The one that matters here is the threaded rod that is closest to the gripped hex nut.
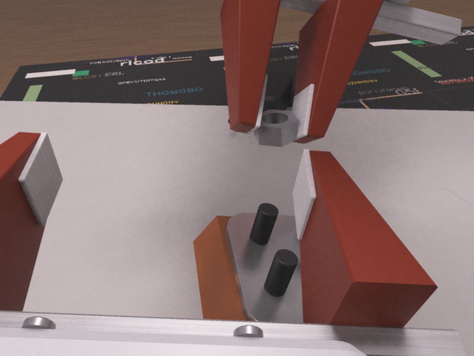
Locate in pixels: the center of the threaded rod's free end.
(268, 208)

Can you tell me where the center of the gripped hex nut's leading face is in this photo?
(275, 137)

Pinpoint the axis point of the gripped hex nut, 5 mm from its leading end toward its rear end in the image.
(275, 123)

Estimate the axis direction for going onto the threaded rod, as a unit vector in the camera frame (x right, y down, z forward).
[-0.22, 0.82, 0.53]

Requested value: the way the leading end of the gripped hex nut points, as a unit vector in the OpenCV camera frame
[0.07, 0.84, 0.54]

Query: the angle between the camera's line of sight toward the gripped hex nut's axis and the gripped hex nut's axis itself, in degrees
63.1°

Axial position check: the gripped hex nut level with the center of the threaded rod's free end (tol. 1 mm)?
no

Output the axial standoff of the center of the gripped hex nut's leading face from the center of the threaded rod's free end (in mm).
31.8 mm

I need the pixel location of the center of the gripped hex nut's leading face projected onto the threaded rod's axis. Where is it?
(293, 134)

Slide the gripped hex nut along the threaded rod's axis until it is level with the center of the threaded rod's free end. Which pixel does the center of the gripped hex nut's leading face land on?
(252, 213)

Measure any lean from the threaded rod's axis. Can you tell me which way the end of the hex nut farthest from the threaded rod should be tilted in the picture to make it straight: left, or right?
Right

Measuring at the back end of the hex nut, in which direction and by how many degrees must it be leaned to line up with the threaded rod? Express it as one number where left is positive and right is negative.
-16.7°

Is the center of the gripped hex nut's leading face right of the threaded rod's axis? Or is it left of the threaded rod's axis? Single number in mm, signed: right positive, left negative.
-5.4

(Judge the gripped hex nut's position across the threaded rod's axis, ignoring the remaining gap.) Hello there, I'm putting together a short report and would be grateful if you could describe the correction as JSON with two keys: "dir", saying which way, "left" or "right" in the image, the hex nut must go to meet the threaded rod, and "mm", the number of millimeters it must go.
{"dir": "right", "mm": 5.4}

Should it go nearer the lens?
No
